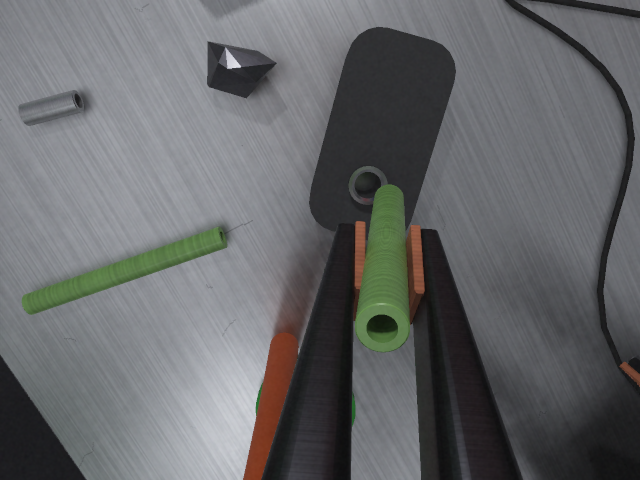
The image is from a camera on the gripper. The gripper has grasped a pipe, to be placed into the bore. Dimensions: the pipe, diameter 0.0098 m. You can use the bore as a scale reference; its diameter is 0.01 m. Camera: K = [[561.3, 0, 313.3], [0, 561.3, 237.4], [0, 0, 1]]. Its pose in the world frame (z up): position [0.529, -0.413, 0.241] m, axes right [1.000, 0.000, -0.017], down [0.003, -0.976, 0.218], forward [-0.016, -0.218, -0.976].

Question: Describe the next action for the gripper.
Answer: Swing the pipe's rear end 7° to the right and 6° toward the top of the picture, pivoting on its tip. Shift the pipe 5 mm to the left and 1 mm toward the top of the picture. Then slide it straight in.
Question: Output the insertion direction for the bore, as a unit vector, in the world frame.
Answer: [0.00, 0.00, -1.00]
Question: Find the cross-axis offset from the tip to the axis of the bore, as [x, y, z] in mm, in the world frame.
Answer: [-5.1, 1.4, 0.0]
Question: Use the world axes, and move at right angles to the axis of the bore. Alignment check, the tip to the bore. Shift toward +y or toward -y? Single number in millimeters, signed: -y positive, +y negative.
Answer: -1
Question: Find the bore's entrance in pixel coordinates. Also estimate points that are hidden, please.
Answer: (368, 185)
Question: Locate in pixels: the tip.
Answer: (389, 198)
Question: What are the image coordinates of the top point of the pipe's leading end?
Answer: (389, 184)
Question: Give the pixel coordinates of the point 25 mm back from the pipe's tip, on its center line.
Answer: (387, 219)
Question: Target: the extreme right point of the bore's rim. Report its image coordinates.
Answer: (381, 185)
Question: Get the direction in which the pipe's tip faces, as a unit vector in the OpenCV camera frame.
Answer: [0.14, -0.31, 0.94]
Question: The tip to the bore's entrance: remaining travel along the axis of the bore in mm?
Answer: Unclear when looking along the axis: probably 11 to 33 mm. A side view would settle it.
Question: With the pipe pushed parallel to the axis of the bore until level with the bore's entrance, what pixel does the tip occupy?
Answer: (381, 189)
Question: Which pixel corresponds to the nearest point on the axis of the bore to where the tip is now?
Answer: (373, 194)
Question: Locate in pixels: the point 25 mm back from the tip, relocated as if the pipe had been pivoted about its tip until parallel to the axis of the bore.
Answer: (398, 211)
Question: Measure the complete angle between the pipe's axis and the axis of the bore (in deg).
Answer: 9
